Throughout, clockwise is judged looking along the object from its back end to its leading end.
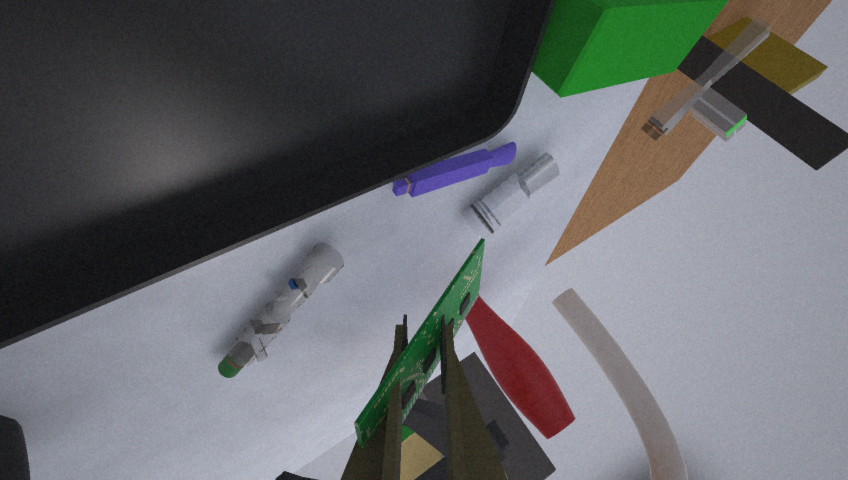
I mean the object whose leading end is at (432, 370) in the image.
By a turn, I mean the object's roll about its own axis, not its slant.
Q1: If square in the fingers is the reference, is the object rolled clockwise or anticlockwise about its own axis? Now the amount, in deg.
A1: 29 degrees clockwise
